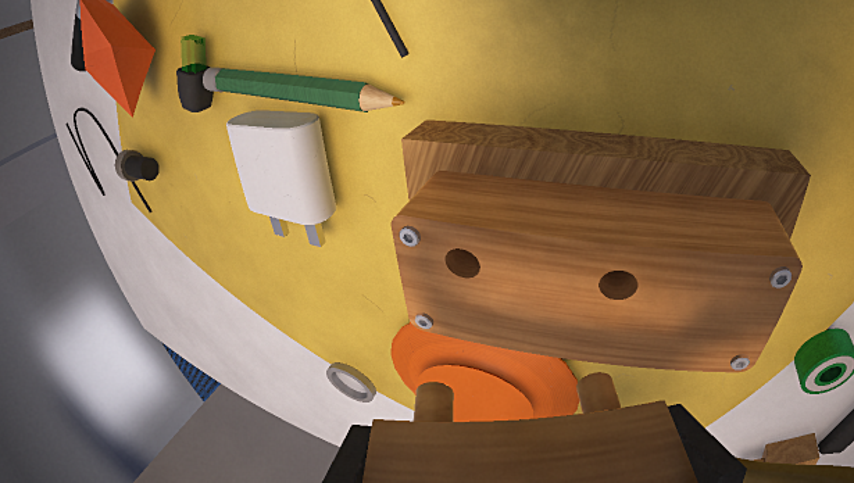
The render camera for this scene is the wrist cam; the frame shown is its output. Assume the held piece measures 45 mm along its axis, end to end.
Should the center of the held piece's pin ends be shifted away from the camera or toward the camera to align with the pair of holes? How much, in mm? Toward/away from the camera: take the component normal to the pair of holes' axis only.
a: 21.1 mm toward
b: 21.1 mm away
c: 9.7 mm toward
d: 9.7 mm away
a
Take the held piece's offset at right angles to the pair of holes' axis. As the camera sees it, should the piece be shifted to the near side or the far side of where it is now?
the near side
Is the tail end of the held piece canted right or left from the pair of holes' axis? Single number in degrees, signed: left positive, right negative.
-19
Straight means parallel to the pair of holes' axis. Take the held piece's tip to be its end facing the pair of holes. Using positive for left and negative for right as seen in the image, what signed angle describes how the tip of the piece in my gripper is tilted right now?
19°
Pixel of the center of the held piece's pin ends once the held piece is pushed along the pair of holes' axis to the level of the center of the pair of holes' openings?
(532, 334)
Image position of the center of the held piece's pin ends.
(515, 388)
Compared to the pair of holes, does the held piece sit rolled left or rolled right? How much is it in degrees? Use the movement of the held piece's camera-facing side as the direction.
Right, 1°
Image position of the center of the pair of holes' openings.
(538, 275)
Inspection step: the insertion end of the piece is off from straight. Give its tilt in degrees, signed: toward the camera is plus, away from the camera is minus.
-5°
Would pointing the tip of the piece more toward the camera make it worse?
No
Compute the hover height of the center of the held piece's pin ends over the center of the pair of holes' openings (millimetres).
18.6 mm
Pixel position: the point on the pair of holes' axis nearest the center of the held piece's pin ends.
(520, 332)
